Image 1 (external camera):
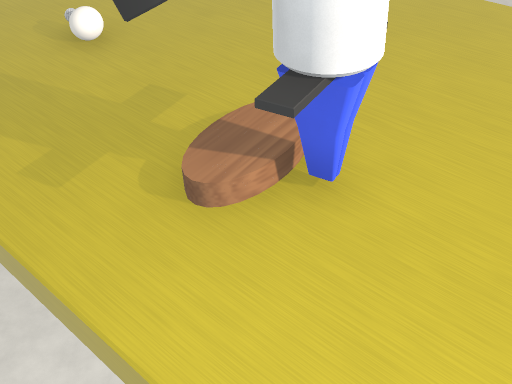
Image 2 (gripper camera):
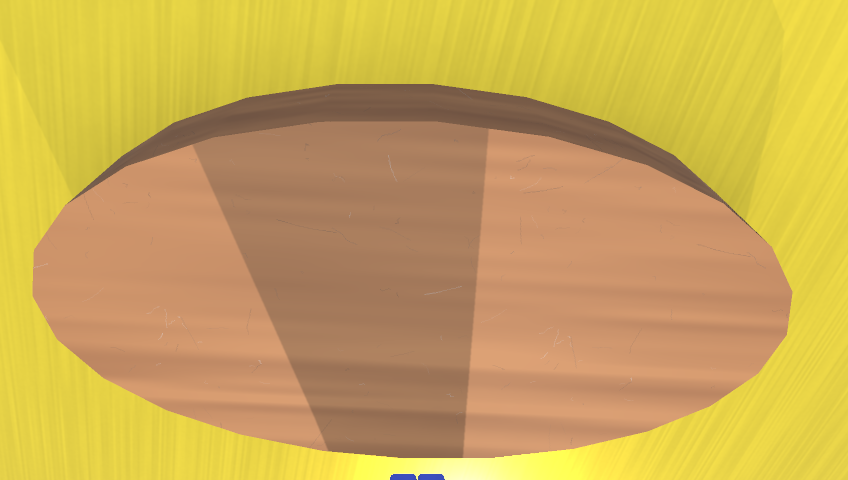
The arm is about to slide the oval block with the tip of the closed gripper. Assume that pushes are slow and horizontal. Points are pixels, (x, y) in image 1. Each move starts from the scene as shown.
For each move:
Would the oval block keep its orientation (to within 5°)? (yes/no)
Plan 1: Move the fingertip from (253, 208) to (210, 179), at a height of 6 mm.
no
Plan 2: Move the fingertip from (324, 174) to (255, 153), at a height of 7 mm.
yes
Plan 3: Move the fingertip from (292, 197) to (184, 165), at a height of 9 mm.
no
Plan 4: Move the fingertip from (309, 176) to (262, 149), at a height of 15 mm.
yes
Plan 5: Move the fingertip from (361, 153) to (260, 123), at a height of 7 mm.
no
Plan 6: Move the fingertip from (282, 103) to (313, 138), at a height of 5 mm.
no
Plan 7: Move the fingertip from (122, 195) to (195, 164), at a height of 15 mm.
yes
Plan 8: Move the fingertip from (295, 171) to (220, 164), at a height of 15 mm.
no
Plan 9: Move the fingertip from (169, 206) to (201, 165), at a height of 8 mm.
no
